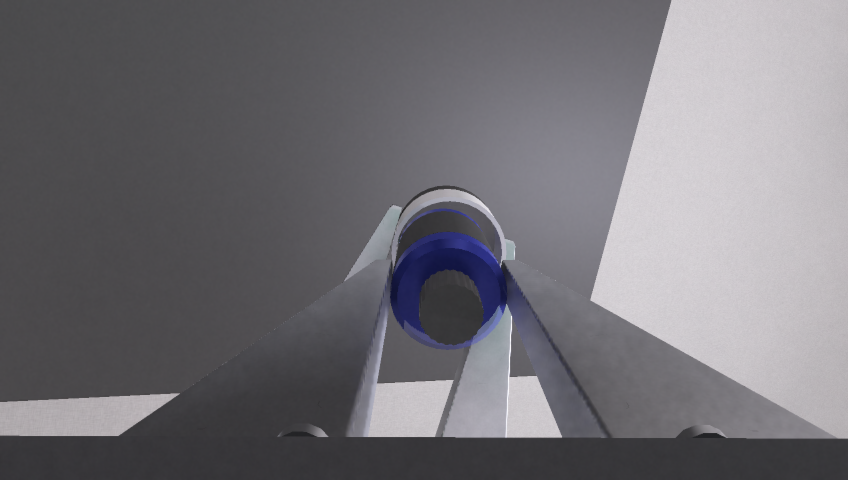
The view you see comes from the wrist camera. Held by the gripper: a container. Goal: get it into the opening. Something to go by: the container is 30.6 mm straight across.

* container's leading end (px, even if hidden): (442, 251)
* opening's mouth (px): (449, 253)
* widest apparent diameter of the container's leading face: 77 px
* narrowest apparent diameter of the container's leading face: 74 px
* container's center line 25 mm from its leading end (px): (445, 271)
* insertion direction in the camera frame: [0.00, -0.23, 0.97]
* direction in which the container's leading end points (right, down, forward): [0.00, -0.23, 0.97]
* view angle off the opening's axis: 15°
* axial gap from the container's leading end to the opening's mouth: 0.2 mm
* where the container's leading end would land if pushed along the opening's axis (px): (442, 250)
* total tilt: 0°
